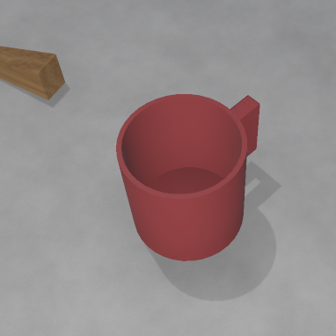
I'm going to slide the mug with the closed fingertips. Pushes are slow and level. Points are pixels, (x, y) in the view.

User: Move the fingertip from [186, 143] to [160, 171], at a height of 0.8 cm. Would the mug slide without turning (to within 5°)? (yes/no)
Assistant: no
